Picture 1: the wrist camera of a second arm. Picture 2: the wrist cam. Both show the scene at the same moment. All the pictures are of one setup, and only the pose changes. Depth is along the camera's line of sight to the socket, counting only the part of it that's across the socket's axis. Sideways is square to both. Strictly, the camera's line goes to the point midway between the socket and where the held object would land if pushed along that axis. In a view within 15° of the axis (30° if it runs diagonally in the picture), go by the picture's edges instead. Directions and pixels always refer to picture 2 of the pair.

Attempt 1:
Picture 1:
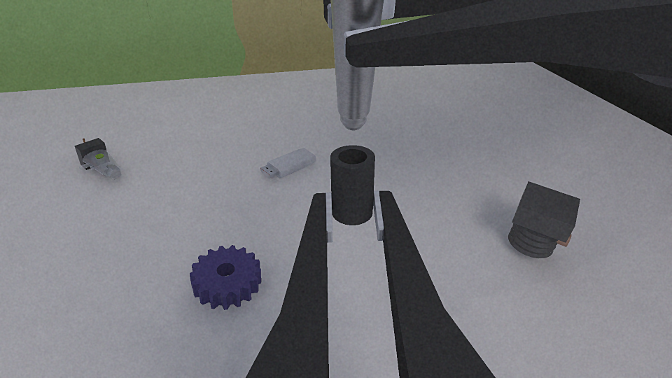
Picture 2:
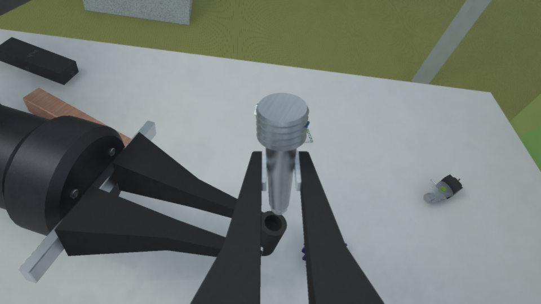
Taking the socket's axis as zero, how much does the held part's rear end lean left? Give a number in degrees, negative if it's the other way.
15
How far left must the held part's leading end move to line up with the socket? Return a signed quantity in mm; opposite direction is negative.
-0.4

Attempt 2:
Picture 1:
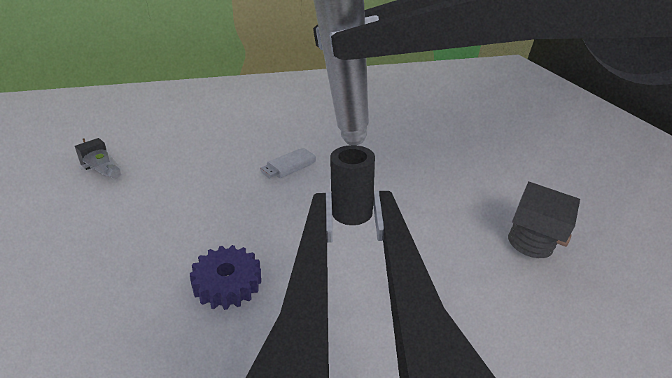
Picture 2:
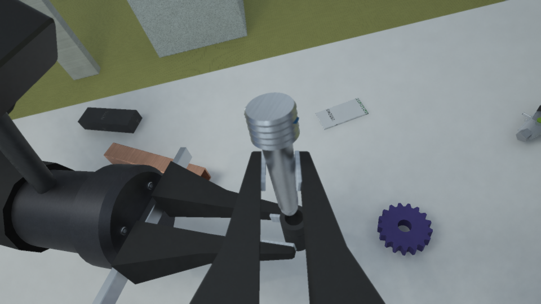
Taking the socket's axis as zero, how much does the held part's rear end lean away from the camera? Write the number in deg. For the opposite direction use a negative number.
7
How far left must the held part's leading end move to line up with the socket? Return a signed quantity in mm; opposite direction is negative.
-1.4
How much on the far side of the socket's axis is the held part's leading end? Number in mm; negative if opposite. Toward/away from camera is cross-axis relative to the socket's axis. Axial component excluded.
-0.1

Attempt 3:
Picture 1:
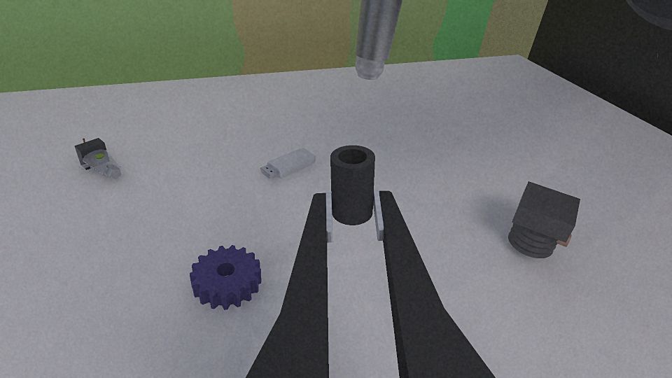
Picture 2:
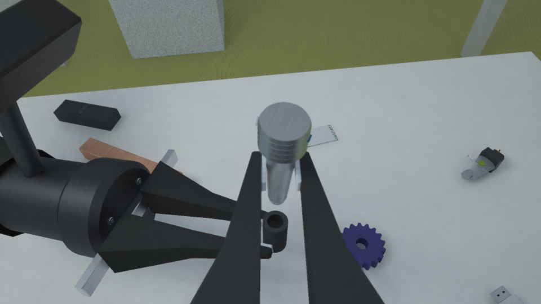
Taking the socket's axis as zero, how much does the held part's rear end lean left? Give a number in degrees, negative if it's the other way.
-2
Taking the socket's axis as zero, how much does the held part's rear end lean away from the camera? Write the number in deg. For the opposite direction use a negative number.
-9
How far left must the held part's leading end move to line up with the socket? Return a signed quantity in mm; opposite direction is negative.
0.3
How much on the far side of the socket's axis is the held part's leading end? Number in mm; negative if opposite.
-4.6

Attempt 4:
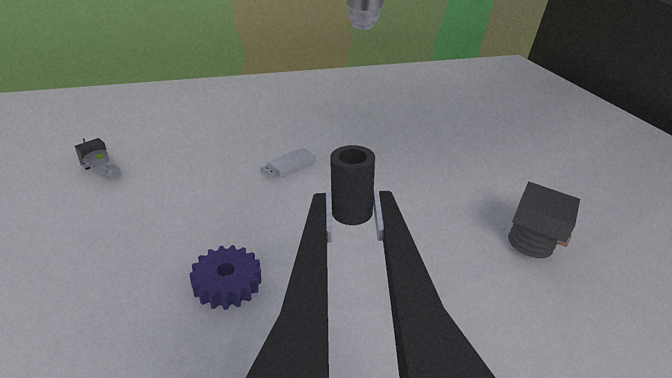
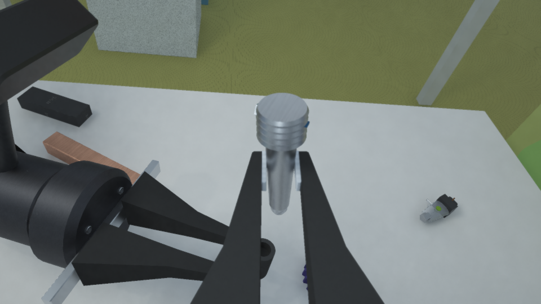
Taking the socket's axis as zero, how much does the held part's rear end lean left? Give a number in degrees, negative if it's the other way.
11
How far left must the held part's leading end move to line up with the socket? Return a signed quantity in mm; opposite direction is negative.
1.0
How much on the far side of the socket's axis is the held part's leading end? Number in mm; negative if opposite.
-2.5

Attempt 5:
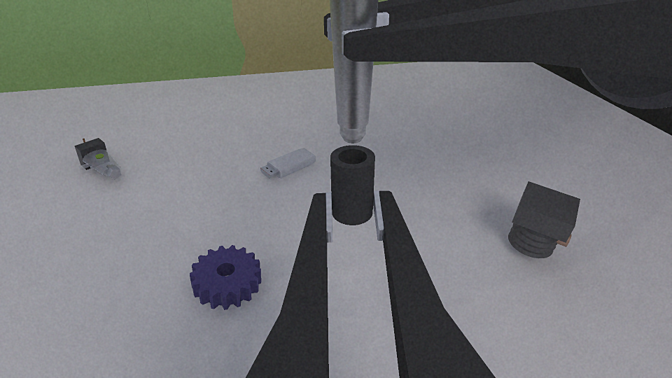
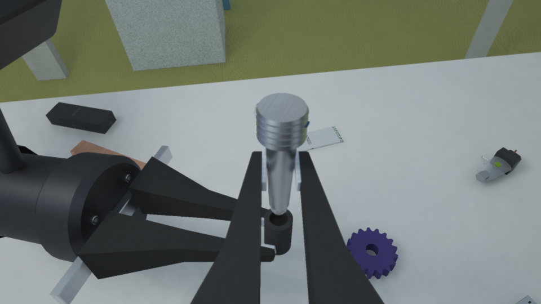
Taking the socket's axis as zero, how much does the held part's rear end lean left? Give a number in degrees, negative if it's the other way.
0
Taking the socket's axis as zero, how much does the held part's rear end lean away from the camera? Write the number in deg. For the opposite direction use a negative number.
0
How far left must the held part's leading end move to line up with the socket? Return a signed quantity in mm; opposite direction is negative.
0.0
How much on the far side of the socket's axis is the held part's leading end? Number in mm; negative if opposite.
0.0
